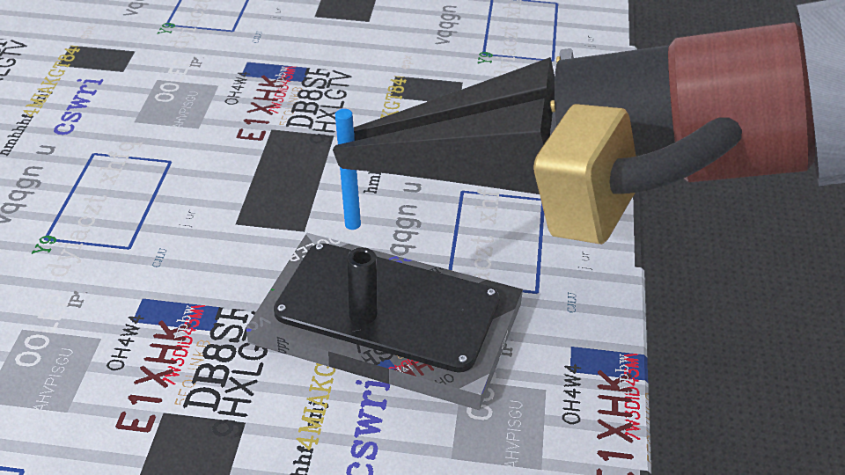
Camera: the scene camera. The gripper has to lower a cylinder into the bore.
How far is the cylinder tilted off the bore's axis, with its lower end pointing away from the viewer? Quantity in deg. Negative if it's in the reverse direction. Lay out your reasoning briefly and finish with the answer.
If it were straight, the cylinder would be seen about 48° from end-on
It's seen about 48° from end-on
Its tail end leans 48 - 48 = 0°
So: 0

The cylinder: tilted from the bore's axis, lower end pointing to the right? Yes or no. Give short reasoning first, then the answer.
Lower end at (353, 225)
50 mm back along its center line: (346, 146)
If it were straight, that would be at (351, 145)
The difference has a component of 4.6 px to the left
At about 2.14 px/mm, that's 4.6 / 2.14 = 2.1 mm
Its tail end leans asin(2.1 / 50) = 2° that way, so its lower end points to the right
So: Yes

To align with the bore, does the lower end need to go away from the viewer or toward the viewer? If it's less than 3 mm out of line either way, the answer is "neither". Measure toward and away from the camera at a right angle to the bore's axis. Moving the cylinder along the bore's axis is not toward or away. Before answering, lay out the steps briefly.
Lower end at (353, 225), bore at (362, 256)
Gap along the axis ≈ 13.5 mm
Pushed straight in, it lands at (353, 244)
Its miss has a component of 12.2 px away from the viewer
Scale that way ≈ 1.36 px/mm
Offset = 12.2 / 1.36 = 9.0 mm
So: Toward

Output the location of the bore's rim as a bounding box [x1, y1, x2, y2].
[353, 250, 370, 262]

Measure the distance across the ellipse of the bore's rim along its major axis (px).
18 px

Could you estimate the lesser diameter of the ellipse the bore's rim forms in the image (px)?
12 px

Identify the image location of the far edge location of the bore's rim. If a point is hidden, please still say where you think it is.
(361, 250)

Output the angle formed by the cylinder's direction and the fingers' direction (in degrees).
76°

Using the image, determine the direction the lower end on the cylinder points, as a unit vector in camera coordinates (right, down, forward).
[0.02, 0.73, 0.69]

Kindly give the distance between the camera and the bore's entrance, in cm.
54.3 cm

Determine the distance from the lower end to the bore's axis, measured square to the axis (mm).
9.9 mm
